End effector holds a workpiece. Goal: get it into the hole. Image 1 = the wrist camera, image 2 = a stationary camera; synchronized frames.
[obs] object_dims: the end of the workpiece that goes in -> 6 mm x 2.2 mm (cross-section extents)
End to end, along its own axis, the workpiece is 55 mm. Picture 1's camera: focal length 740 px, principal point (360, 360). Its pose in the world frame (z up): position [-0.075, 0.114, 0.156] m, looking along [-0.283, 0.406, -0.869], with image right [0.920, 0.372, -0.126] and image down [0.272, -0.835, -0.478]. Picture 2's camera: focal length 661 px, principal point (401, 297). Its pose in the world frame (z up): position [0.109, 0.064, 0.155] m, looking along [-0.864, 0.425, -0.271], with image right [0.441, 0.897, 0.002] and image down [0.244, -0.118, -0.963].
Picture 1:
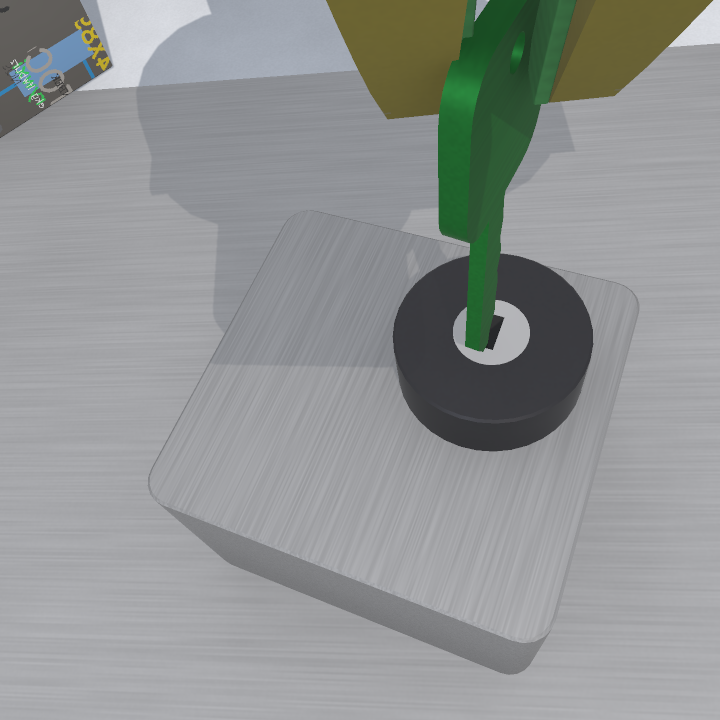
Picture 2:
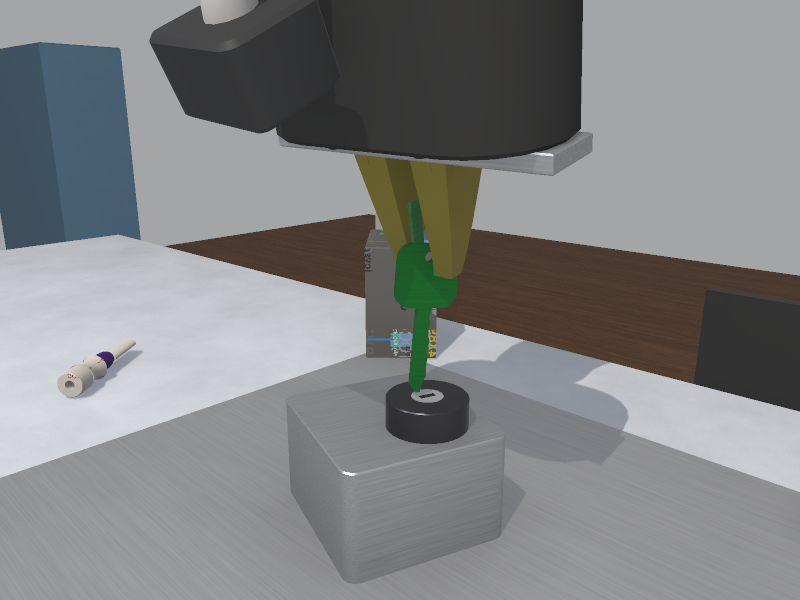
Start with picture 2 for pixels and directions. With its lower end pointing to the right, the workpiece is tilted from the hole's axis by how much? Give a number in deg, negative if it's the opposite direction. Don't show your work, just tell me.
-4

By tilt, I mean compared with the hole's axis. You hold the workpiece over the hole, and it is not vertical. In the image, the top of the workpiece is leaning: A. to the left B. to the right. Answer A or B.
B

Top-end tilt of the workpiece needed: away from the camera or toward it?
The top end needs tilting 2° toward the camera.

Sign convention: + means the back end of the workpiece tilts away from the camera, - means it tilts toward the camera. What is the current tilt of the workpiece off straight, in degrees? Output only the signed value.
+2

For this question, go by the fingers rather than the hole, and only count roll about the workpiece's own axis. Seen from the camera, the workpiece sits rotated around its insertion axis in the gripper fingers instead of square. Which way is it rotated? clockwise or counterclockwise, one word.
clockwise

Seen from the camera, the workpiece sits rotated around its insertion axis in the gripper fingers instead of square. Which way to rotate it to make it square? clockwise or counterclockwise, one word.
counterclockwise

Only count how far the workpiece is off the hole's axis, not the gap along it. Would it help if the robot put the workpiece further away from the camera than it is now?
Yes

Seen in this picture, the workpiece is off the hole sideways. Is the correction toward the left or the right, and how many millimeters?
Toward the right, 4.1 mm

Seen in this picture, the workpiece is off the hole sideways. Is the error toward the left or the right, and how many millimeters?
Toward the left, 4.1 mm

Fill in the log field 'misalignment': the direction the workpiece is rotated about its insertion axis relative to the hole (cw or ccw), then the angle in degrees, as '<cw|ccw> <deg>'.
cw 5

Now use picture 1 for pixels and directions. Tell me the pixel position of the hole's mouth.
(491, 331)

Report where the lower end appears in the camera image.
(478, 345)

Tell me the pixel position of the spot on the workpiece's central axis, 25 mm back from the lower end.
(487, 232)

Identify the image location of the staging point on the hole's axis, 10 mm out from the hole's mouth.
(493, 296)

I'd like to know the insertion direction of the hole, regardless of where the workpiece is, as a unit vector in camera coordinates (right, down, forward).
[0.13, 0.48, 0.87]

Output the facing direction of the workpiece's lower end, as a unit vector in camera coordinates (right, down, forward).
[0.09, 0.55, 0.83]

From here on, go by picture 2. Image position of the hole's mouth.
(427, 395)

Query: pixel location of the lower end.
(416, 391)

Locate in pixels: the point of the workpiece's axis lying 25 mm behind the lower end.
(422, 326)

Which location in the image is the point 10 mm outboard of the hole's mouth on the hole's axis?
(427, 370)

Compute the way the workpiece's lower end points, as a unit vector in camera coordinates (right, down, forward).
[-0.08, 0.97, 0.24]

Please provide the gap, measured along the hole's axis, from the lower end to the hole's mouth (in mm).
2.4

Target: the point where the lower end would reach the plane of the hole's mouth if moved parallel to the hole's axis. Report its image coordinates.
(416, 397)

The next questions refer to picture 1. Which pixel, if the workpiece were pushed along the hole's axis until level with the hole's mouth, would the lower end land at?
(478, 352)
